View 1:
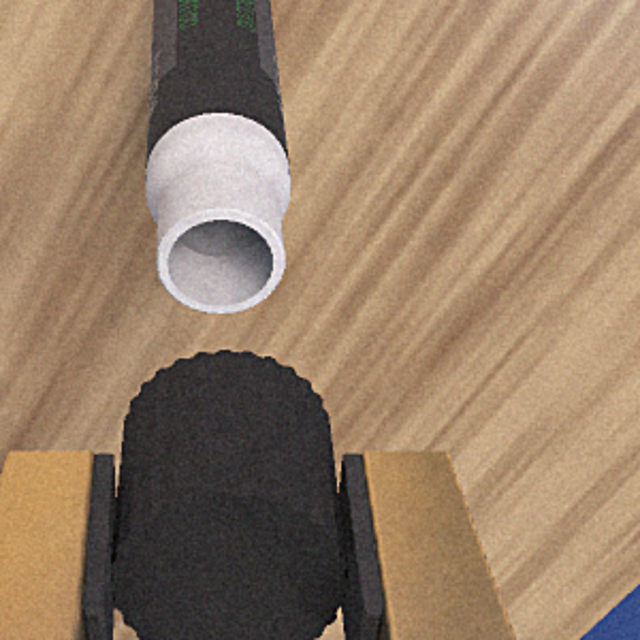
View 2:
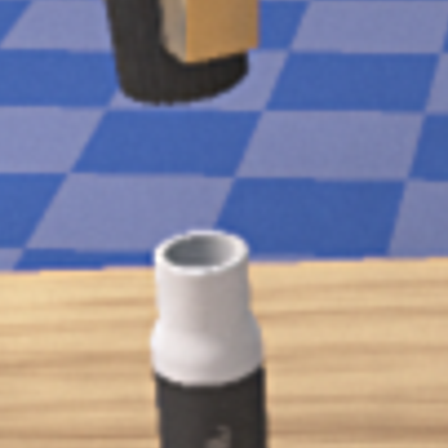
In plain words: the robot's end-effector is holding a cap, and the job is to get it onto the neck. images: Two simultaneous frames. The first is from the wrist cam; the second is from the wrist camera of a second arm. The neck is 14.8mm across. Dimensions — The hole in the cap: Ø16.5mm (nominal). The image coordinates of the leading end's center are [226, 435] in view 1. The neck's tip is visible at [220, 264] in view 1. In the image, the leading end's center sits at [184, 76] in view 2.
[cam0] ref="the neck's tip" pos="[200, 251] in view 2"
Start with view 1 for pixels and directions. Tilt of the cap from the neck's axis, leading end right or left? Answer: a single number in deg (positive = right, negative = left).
0.8

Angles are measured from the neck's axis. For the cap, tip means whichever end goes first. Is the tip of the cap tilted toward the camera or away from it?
away

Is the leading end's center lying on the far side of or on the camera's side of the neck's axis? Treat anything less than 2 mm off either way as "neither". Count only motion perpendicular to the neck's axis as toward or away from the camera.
neither

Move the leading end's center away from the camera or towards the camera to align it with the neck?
Away
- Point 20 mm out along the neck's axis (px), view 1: [224, 376]
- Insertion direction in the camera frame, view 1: [0.00, -0.62, 0.78]
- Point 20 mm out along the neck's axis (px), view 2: [192, 134]
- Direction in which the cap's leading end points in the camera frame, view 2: [0.14, 0.83, 0.55]
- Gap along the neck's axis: 29.6 mm
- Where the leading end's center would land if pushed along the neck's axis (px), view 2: [196, 252]
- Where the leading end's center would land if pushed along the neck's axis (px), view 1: [220, 258]

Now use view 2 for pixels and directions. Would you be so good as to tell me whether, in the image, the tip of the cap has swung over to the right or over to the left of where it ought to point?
It has swung 4.2° over to the right.

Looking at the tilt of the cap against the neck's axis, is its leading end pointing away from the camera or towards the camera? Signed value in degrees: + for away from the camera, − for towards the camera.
2.8

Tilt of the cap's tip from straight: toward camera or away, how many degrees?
Away, 2.8°
